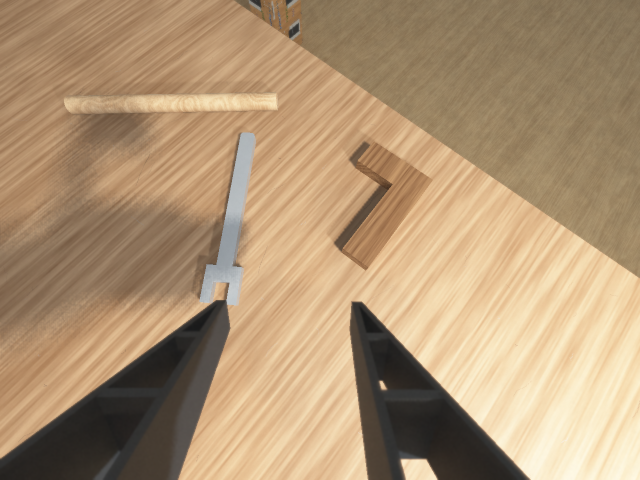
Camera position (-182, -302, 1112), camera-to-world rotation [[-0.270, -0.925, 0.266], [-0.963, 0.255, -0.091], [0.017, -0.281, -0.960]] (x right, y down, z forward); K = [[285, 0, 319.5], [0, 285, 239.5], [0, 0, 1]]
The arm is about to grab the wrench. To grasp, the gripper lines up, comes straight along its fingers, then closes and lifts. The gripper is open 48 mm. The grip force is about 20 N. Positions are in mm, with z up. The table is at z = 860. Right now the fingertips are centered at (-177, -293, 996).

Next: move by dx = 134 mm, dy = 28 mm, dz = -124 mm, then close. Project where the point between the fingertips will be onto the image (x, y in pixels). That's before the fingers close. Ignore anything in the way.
(236, 183)

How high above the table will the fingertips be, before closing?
12 mm

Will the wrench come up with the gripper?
No
